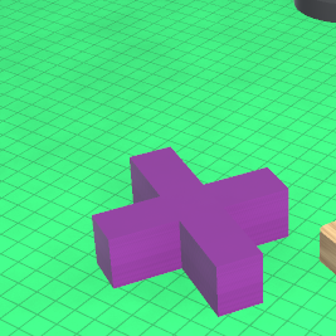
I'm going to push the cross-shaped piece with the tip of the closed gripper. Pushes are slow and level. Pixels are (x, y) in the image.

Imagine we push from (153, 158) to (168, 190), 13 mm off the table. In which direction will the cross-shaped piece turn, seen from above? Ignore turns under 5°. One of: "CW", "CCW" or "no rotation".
no rotation
